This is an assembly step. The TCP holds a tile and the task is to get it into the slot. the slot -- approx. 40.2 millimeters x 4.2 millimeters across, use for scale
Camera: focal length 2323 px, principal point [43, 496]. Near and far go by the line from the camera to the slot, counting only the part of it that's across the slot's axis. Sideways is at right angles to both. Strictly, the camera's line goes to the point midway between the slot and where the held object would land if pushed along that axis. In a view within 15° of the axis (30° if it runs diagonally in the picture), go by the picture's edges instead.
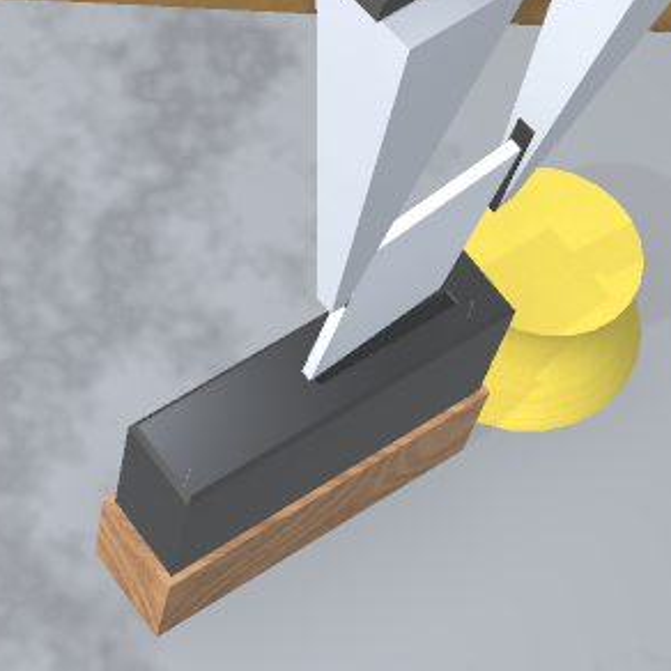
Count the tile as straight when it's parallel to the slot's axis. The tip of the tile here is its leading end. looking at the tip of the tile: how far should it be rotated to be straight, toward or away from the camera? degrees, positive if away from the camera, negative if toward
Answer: -7.8°
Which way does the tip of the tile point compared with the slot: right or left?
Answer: Left
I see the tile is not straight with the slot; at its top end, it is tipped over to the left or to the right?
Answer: It is tipped to the right.
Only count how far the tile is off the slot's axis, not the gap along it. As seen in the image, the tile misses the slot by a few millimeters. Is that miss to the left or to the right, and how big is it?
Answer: To the left, 3.2 mm
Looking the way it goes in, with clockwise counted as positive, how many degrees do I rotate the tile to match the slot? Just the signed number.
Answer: +3.6
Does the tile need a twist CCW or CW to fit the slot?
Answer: It needs a 3.6° twist CW.
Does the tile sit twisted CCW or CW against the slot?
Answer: It sits twisted 3.6° CCW.
